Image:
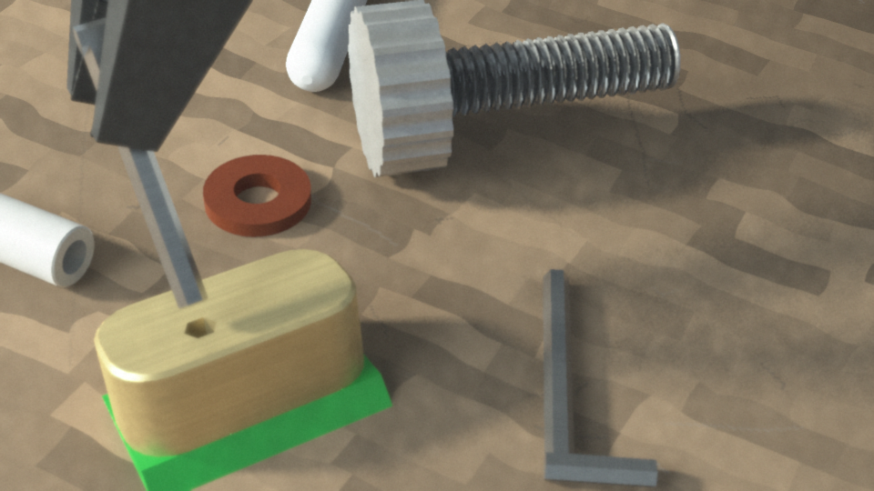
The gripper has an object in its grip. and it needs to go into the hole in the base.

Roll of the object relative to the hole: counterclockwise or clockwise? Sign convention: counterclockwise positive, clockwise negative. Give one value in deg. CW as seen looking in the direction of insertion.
-3

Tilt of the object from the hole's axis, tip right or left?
Right

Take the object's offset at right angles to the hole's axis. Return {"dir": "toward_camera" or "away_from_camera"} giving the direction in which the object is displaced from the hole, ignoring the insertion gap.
{"dir": "toward_camera"}

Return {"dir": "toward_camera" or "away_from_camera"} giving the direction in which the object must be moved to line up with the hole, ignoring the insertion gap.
{"dir": "away_from_camera"}

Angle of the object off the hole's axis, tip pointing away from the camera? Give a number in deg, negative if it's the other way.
-33

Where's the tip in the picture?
(194, 304)

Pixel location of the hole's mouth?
(200, 327)

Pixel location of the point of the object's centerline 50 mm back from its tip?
(92, 35)

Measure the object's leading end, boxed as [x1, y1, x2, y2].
[180, 299, 208, 309]

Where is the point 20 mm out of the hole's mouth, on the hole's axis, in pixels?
(181, 235)

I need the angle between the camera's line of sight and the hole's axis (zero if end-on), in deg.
53°

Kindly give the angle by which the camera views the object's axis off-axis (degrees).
87°

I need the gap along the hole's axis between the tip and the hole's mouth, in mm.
5.8 mm

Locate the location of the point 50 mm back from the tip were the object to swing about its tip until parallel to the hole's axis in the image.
(140, 45)

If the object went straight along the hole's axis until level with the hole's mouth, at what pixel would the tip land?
(199, 330)

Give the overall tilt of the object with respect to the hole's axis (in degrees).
34°
